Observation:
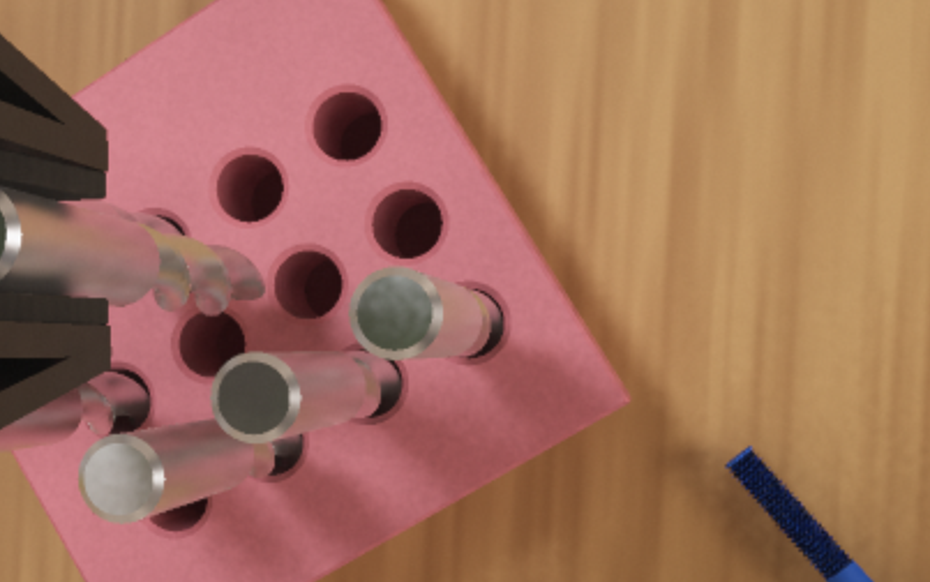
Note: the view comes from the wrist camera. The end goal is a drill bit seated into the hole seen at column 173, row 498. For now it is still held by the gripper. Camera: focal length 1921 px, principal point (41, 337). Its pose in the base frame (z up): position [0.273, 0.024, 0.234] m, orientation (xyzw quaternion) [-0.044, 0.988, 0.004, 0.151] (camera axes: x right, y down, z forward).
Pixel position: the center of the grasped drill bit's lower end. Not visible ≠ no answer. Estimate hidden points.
(233, 283)

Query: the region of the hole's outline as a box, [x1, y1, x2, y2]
[140, 465, 205, 532]

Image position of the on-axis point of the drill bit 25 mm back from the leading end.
(180, 274)

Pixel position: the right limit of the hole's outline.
(206, 499)

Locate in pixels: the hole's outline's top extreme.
(173, 464)

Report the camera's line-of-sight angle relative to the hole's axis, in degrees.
14

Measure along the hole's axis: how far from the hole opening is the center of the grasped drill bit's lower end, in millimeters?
Hard to tell when looking along the axis: about 6 to 29 mm. A look from the side would settle it.

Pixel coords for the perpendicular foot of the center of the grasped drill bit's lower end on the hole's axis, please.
(144, 507)

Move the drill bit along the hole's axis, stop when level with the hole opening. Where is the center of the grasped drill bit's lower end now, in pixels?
(256, 287)

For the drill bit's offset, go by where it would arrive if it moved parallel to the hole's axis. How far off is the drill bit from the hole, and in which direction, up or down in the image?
24 mm up

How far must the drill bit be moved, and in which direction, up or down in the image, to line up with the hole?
24 mm down

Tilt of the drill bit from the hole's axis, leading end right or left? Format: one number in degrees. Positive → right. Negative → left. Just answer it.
0

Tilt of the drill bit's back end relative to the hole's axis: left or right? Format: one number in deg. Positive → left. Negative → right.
0

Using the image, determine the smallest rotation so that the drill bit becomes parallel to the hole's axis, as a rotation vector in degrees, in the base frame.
[0, 0, 0]

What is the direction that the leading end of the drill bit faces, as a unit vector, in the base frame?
[0.00, 0.00, -1.00]

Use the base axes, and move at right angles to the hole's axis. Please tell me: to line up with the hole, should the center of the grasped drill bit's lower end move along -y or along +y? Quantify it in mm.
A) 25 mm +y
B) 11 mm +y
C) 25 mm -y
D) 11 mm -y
A

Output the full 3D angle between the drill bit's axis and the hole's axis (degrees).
0
